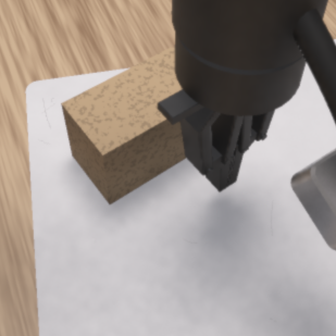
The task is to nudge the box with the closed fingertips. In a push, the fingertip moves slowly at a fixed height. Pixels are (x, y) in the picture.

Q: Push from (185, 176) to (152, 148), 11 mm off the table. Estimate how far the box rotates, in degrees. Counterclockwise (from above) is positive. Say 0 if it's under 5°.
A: 0
